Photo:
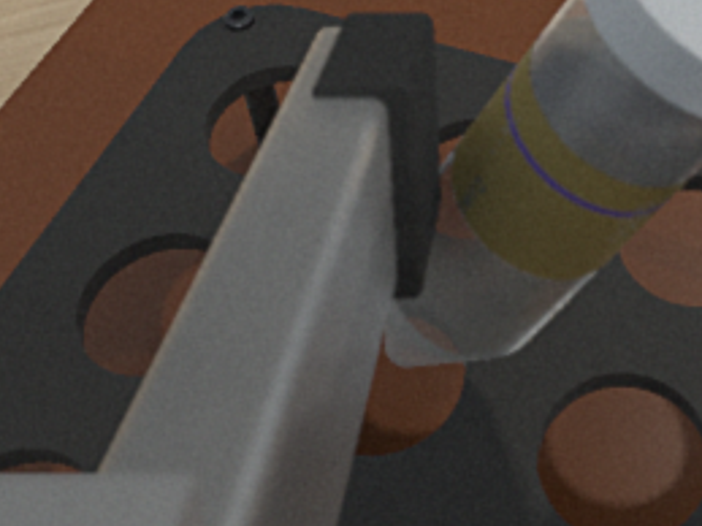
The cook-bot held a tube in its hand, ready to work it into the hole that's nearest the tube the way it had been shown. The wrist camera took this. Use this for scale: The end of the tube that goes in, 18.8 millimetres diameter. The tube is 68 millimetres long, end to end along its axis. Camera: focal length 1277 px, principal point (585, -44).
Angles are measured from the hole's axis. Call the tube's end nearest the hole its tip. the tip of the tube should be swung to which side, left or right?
right
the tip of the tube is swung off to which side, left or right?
left
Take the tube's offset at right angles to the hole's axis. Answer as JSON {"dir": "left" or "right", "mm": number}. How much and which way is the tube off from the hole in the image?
{"dir": "right", "mm": 3.2}
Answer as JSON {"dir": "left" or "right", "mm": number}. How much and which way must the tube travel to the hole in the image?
{"dir": "left", "mm": 3.2}
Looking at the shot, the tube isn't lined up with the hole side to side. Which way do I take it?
Left
